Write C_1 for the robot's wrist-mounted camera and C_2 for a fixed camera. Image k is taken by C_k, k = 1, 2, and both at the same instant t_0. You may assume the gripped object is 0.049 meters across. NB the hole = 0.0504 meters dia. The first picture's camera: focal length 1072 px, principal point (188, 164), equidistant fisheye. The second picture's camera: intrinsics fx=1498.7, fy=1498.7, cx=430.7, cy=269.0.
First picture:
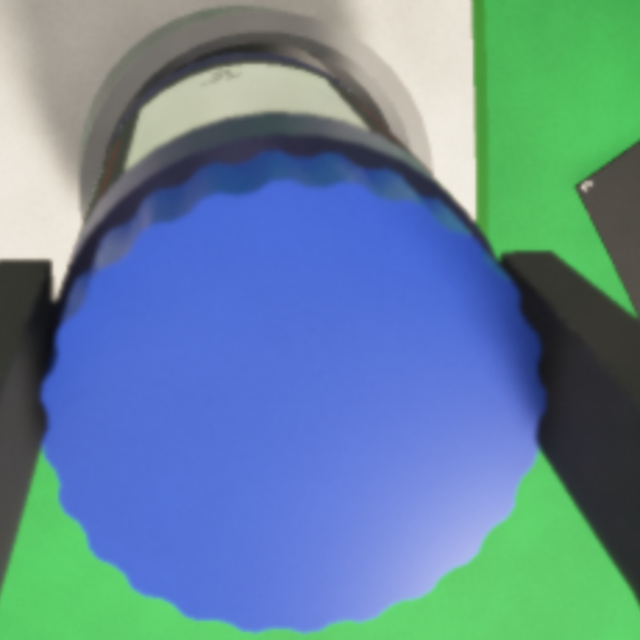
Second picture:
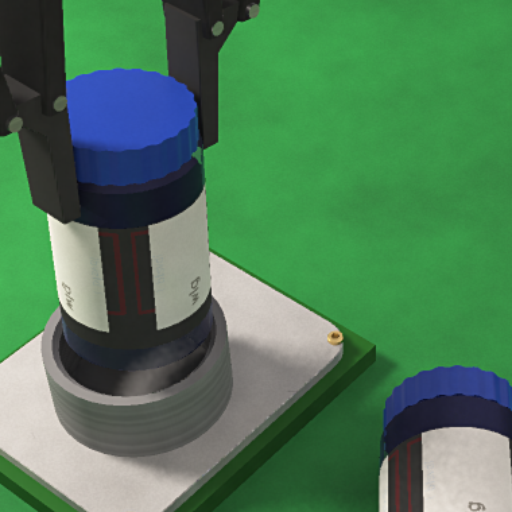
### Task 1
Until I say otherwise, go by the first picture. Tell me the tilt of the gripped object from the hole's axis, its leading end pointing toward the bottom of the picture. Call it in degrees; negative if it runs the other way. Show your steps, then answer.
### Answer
Leading end at (248, 197)
50 mm back along its center line: (270, 299)
If it were straight, that would be at (312, 282)
The difference has a component of 16.2 px toward the bottom of the picture
At about 7.88 px/mm, that's 16.2 / 7.88 = 2.1 mm
Its tail end leans asin(2.1 / 50) = 2° that way, so its leading end points toward the top of the picture
Final answer: -2

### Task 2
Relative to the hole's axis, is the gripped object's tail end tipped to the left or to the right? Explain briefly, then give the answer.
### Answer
Leading end at (248, 197)
50 mm back along its center line: (270, 299)
If it were straight, that would be at (312, 282)
The difference has a component of 41.0 px to the left
At about 8.09 px/mm, that's 41.0 / 8.09 = 5.1 mm
Its tail end leans asin(5.1 / 50) = 6° that way, so its leading end points to the right
Final answer: left

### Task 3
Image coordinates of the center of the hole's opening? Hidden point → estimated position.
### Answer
(261, 192)

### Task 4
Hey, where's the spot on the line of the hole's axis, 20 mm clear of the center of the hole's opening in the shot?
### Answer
(283, 219)

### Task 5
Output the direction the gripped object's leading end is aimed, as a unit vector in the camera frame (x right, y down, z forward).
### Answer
[0.00, -0.22, 0.98]

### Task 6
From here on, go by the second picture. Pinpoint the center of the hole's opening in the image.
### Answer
(134, 335)

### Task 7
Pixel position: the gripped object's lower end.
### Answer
(138, 325)

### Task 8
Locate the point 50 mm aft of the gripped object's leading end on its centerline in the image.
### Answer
(127, 204)

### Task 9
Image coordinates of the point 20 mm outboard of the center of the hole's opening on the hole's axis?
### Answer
(126, 293)

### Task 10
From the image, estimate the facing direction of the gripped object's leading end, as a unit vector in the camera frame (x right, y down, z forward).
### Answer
[-0.05, 0.78, 0.62]

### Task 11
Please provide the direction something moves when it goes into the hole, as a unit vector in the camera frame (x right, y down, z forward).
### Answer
[-0.01, 0.72, 0.70]

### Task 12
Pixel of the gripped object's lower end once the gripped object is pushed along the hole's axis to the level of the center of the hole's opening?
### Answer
(139, 331)

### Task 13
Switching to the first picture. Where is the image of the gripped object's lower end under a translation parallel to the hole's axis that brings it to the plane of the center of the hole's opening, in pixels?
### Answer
(246, 194)

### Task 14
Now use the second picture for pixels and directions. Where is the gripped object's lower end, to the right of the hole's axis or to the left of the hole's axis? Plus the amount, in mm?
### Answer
right, 2.0 mm

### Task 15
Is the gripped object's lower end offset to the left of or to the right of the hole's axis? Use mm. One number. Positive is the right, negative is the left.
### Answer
2.0
